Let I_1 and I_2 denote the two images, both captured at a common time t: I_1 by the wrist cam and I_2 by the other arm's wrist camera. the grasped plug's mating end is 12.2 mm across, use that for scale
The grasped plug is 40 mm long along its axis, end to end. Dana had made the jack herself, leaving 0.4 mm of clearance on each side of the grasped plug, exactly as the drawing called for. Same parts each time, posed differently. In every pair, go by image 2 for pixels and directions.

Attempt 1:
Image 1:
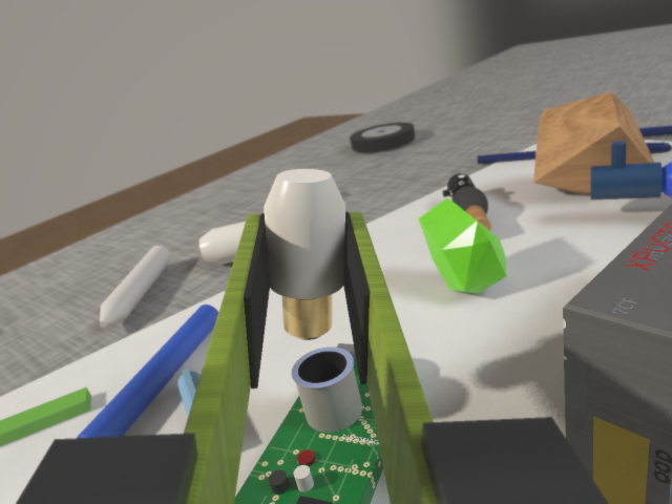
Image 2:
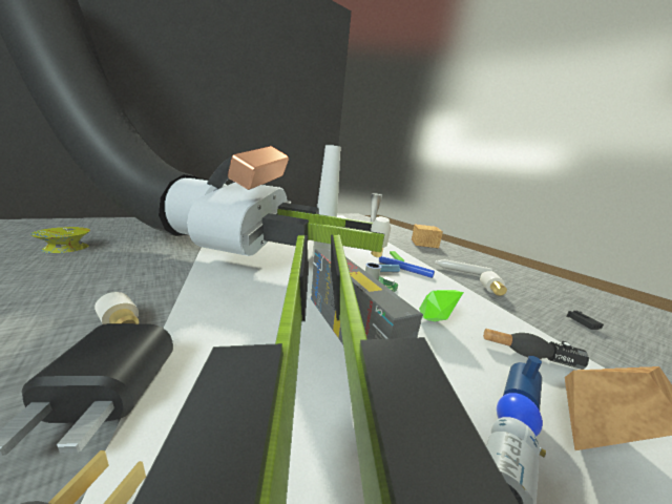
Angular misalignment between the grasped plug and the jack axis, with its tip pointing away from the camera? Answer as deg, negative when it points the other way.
+12
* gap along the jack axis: 10.8 mm

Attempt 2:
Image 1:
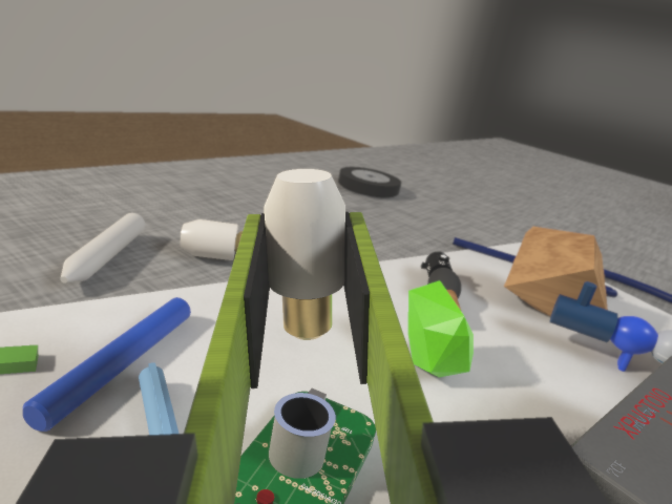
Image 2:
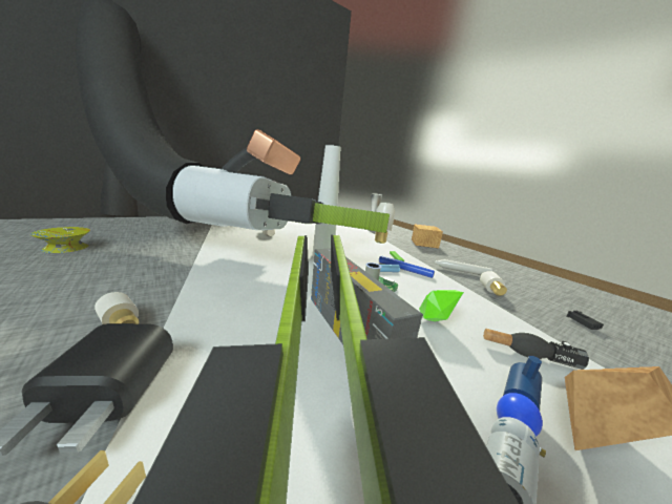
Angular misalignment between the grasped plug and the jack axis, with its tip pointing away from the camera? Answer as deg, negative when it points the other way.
-10
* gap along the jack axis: 24.0 mm

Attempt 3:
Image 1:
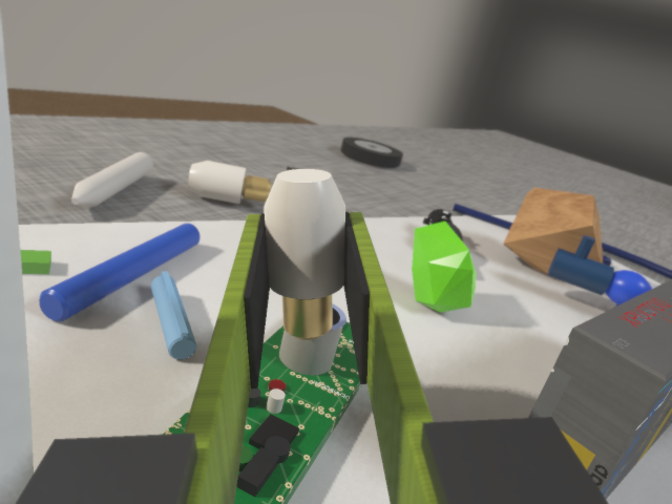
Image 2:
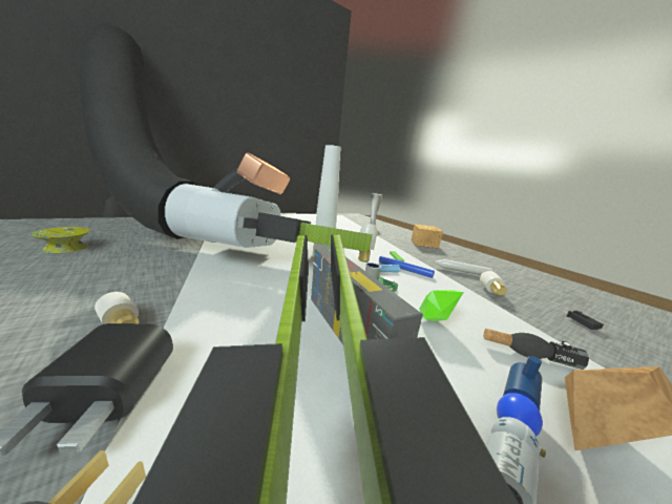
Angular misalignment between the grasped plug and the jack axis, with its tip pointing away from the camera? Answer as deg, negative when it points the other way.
-13
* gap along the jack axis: 1.1 mm

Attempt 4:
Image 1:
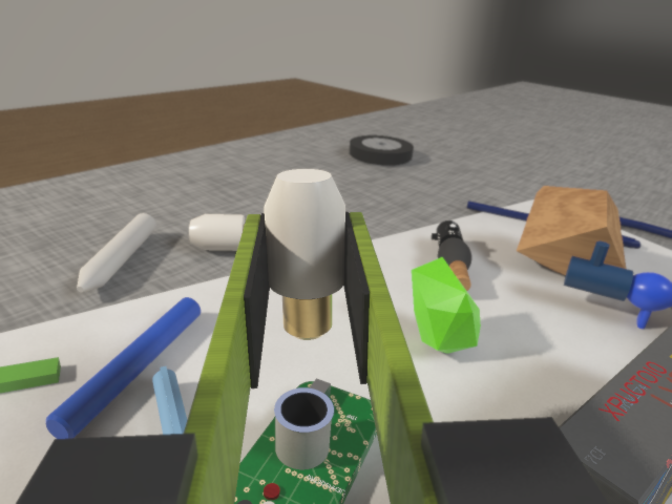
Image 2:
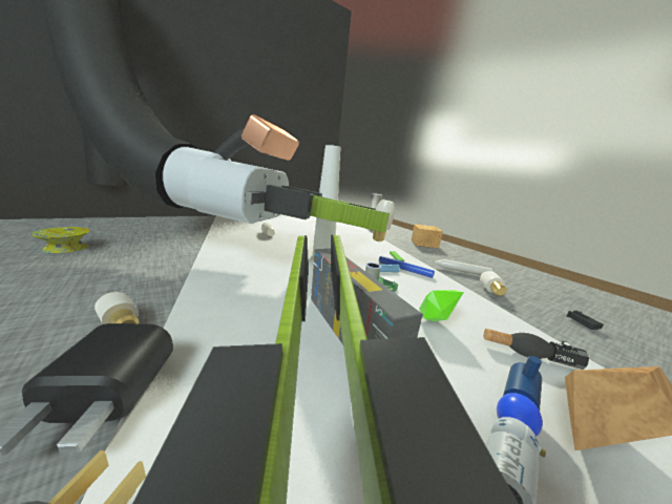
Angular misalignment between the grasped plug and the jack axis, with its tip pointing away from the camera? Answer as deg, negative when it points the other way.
-3
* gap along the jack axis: 26.6 mm
